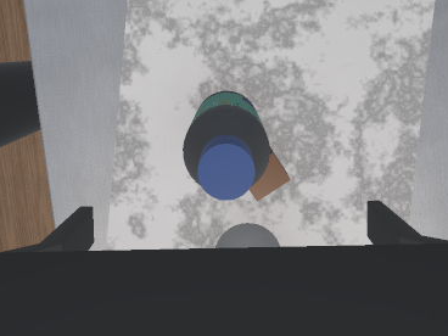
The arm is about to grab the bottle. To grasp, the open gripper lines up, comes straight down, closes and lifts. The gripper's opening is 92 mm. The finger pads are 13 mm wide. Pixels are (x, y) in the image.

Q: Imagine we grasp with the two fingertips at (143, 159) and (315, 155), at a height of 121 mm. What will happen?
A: It's held firmly, and lifts cleanly.
